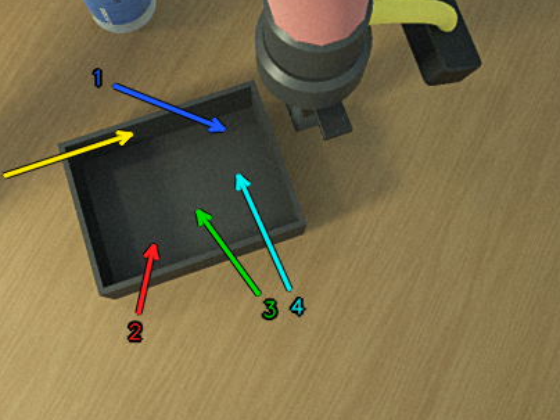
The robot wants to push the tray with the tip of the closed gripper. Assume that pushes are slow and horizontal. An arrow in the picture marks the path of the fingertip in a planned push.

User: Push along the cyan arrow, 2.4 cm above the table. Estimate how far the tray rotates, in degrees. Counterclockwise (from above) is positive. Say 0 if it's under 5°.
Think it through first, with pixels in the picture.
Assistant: The push goes from (289, 288) to (238, 176).
In the picture, it goes mostly up.
The center of mass is at (185, 192).
The push's line passes right of the center of mass.
Pushing up, right of the center of mass, turns it counterclockwise.
Answer: 28
